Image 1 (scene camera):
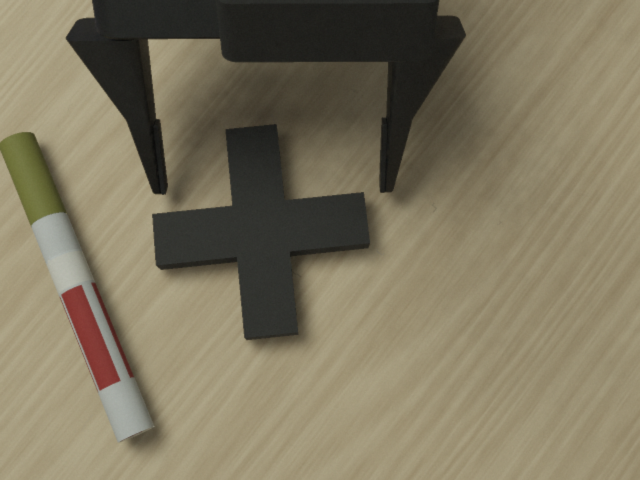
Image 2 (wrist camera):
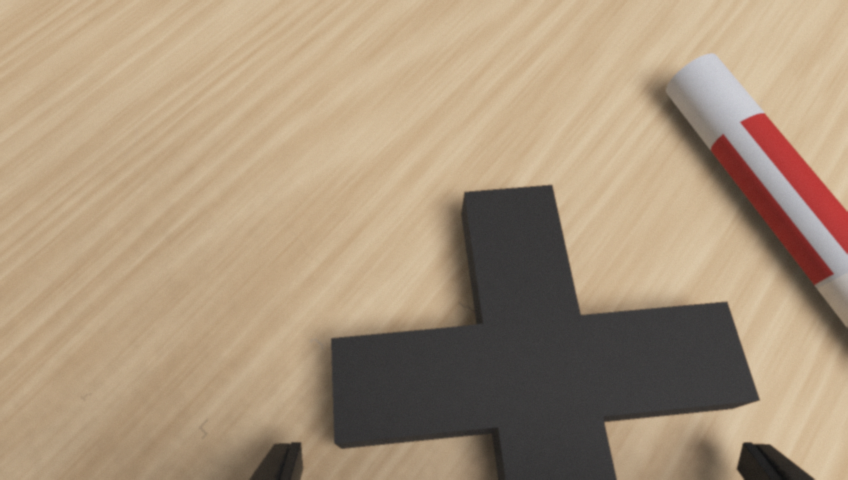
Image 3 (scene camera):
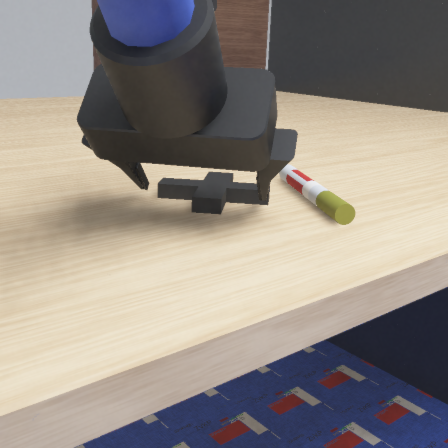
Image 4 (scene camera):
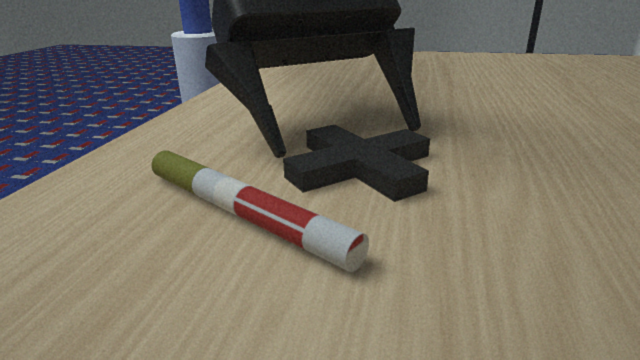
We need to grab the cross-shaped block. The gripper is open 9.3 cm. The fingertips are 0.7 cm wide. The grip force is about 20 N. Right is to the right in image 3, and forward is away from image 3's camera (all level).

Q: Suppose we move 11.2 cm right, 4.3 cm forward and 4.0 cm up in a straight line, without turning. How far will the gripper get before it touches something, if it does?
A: About 0.9 cm
